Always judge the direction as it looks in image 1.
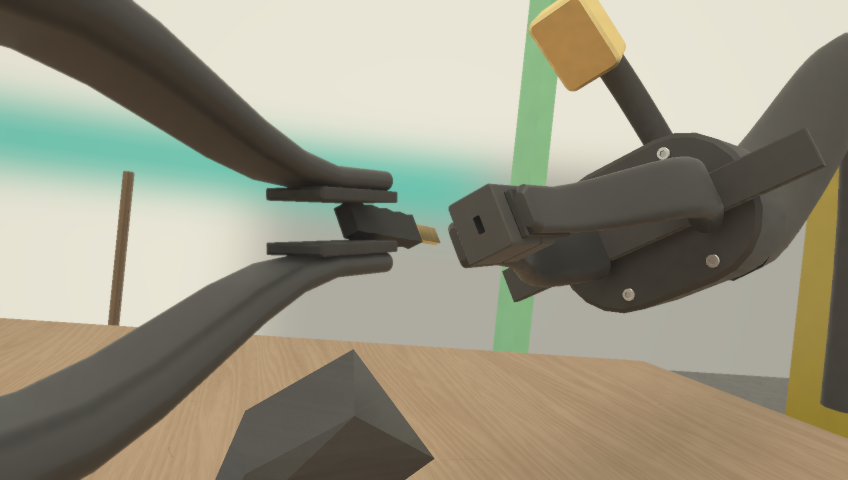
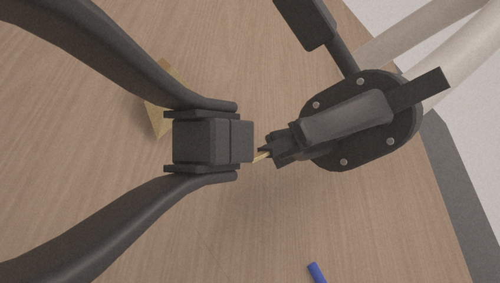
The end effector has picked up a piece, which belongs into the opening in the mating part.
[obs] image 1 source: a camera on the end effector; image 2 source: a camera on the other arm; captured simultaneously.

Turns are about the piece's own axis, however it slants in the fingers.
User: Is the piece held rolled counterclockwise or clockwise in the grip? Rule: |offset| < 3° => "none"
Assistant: counterclockwise
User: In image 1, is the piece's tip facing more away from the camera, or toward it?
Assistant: away
